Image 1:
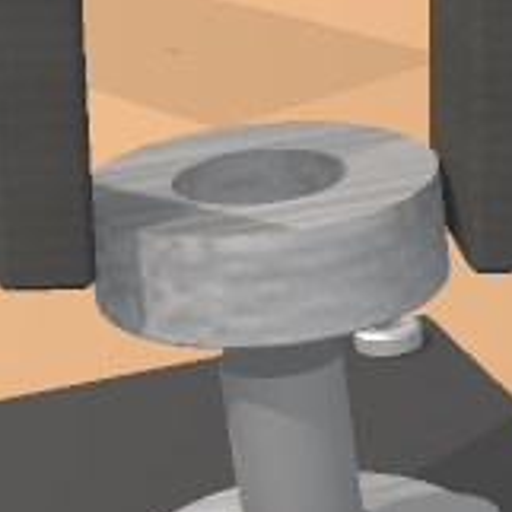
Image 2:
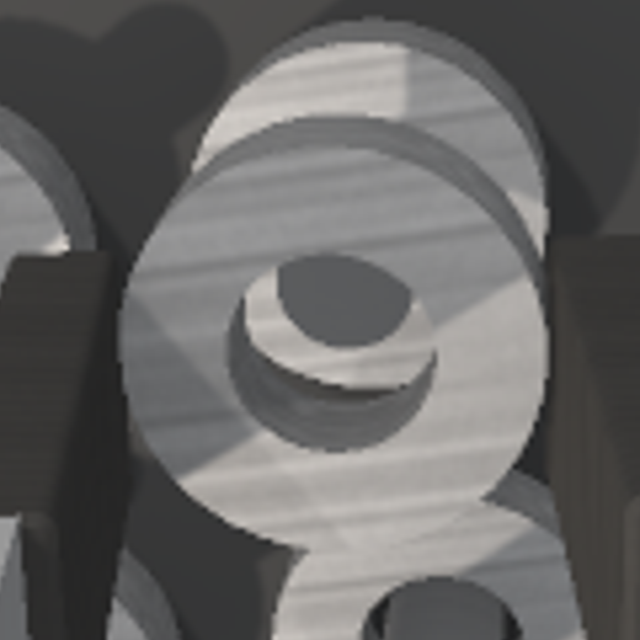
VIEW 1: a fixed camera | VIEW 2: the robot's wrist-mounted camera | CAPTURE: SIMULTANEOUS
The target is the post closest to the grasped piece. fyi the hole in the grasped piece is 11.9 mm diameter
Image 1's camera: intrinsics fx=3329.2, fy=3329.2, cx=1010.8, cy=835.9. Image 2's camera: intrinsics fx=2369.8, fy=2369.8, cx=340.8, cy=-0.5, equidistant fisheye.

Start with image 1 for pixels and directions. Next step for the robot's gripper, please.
It's lined up and straight, so guide it straight on.
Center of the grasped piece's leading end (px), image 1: (275, 286)
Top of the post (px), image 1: (279, 355)
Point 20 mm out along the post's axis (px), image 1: (238, 75)
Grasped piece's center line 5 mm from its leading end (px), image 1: (265, 217)
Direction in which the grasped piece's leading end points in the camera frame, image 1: [0.03, 0.87, 0.50]
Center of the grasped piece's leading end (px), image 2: (344, 310)
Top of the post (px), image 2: (345, 283)
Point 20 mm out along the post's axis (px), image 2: (309, 398)
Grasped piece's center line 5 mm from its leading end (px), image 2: (336, 337)
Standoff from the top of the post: 5.0 mm
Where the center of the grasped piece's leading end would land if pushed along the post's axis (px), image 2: (351, 284)
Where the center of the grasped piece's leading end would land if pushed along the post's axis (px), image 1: (285, 354)
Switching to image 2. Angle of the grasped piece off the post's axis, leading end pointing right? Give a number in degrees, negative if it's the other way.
0
